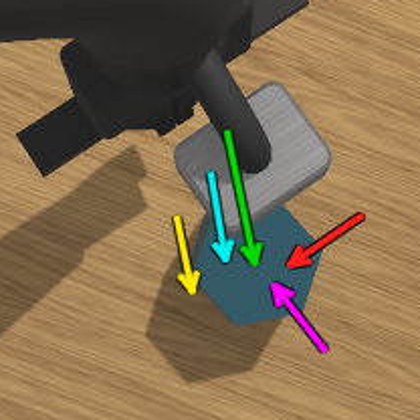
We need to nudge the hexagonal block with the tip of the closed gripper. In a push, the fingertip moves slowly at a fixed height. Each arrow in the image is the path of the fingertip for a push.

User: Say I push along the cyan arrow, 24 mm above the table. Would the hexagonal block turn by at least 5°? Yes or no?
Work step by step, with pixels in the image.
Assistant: The push goes from [210, 173] to [225, 259].
In the image, it goes mostly down.
The center of mass is at [252, 261].
The push's line passes left of the center of mass.
Pushing down, left of the center of mass, turns it counterclockwise.
Answer: Yes
